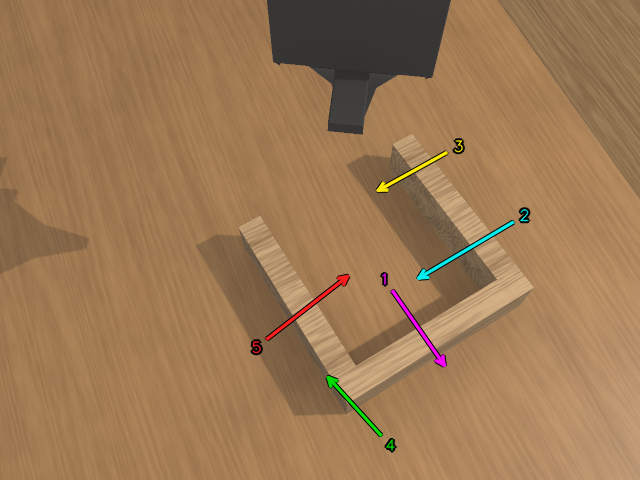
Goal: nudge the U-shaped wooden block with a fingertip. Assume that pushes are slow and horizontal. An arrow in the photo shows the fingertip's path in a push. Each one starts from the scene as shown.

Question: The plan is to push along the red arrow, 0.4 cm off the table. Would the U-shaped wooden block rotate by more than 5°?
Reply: Yes

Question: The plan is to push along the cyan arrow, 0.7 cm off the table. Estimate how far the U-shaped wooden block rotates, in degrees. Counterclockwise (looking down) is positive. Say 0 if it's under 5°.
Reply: 0

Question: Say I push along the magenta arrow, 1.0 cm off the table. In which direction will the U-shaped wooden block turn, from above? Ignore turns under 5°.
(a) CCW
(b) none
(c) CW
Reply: b
